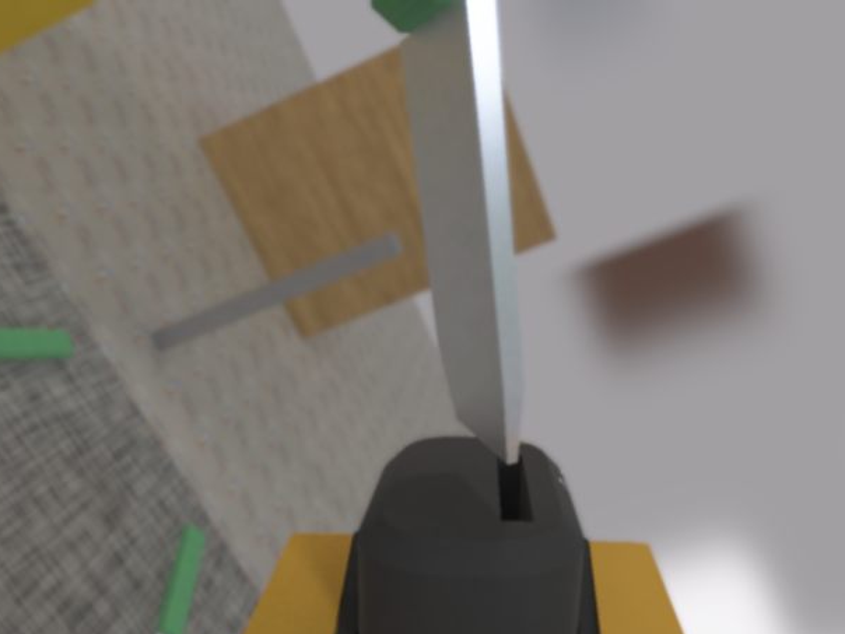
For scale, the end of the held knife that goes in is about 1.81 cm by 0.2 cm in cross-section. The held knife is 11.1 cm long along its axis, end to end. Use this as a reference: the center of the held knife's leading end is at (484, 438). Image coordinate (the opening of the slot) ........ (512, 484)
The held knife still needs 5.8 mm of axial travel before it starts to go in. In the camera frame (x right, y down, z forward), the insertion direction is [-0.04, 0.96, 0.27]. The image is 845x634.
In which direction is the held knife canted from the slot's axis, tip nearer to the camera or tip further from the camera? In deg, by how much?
5° further
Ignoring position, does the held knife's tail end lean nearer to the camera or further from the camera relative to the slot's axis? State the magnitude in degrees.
5° nearer
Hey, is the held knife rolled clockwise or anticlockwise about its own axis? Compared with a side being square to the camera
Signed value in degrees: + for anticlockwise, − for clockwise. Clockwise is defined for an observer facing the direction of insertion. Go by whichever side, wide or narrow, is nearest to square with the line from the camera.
20
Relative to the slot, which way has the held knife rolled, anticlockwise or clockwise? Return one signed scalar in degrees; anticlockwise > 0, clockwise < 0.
22
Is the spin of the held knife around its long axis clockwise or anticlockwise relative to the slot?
anticlockwise
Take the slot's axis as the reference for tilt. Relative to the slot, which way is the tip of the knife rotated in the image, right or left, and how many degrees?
Right, 7 degrees
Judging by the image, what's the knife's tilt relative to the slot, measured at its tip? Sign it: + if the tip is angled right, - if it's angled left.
7°
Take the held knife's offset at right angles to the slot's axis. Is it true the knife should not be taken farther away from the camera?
No
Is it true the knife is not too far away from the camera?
Yes
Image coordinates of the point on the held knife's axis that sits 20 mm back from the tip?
(462, 236)
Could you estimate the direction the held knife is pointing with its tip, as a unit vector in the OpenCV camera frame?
[0.09, 0.93, 0.36]
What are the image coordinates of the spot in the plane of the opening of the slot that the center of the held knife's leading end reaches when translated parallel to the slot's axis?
(482, 492)
